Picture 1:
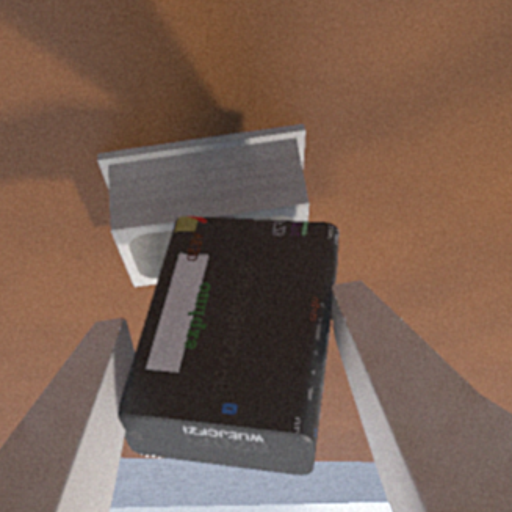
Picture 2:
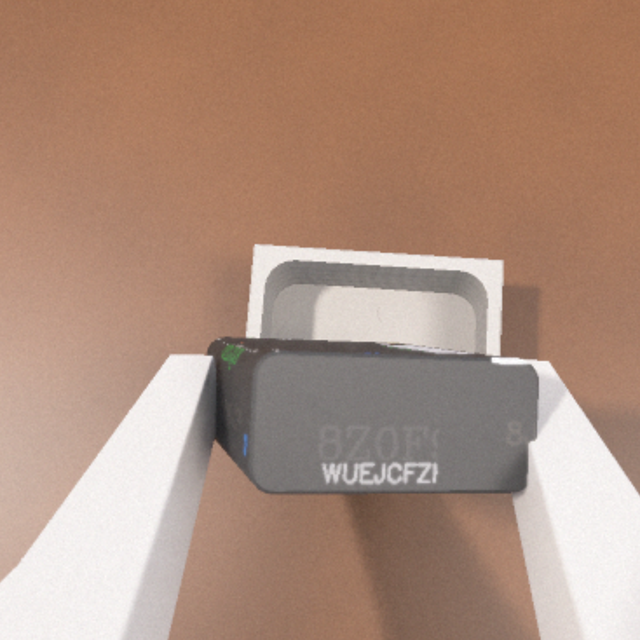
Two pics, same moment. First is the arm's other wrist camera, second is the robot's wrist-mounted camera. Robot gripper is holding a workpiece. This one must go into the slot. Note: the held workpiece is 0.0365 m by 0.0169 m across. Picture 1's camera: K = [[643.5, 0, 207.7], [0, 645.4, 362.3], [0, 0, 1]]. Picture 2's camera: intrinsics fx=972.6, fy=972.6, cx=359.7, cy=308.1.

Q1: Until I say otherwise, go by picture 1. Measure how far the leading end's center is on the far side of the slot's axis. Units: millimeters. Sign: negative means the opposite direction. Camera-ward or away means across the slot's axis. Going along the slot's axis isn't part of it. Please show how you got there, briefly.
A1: Leading end at [256, 244], slot at [214, 249]
Gap along the axis ≈ 9.1 mm
Pushed straight in, it lands at [252, 211]
Its miss has a component of 32.5 px to the near side
Scale that way ≈ 2.32 px/mm
Offset = 32.5 / 2.32 = 14.0 mm
=> -14.0
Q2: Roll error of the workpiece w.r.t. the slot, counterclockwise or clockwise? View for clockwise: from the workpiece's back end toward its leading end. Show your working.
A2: Across its leading end, its midline runs from [181, 240] to [336, 248]
Matched to the slot, that would run from [180, 238] to [336, 251]
So it's rolled about 3° counterclockwise
=> counterclockwise
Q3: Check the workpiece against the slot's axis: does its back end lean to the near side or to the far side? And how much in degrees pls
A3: 12° to the near side
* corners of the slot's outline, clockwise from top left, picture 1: [124, 236], [297, 212], [294, 260], [141, 281]
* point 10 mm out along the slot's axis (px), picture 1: [218, 284]
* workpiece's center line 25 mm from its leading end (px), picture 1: [238, 334]
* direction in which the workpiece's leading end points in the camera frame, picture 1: [0.19, -0.83, 0.52]
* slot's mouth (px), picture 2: [374, 322]
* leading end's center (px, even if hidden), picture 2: [311, 389]
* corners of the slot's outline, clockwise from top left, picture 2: [266, 258], [489, 272], [484, 389], [256, 374]
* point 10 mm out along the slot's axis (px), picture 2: [375, 311]
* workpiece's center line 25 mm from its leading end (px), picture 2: [347, 403]
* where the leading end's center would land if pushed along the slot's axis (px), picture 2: [313, 395]
